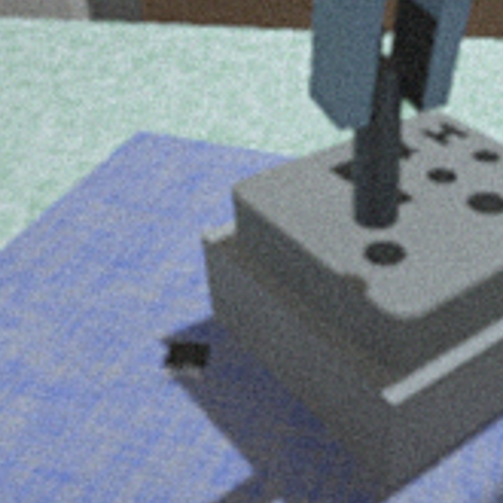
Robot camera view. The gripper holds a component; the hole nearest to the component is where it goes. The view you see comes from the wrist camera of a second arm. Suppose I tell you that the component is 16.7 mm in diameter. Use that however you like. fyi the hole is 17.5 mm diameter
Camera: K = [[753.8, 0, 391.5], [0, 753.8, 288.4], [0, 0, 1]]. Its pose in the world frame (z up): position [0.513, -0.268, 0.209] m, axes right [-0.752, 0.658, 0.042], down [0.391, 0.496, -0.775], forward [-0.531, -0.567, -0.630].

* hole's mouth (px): [384, 253]
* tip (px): [375, 217]
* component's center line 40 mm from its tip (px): [377, 115]
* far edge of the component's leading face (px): [376, 204]
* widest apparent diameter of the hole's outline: 45 px
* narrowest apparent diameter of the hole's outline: 26 px
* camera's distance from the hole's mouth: 29.5 cm
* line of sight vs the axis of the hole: 54 deg
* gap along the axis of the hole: 24 mm
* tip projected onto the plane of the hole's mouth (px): [374, 270]
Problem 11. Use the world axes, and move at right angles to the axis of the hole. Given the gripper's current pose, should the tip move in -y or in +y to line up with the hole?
-y
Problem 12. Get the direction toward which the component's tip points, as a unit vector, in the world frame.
[-0.02, 0.00, -1.00]
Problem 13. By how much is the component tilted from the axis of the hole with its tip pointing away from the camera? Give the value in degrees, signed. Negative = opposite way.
1
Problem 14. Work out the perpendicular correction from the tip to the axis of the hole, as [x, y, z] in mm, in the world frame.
[-10.2, -5.7, 0.0]
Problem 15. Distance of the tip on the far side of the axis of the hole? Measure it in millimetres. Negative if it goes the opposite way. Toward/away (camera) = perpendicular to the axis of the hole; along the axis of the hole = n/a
-11
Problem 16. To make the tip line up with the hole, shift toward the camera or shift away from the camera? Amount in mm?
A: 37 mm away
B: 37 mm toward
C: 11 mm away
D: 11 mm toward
C
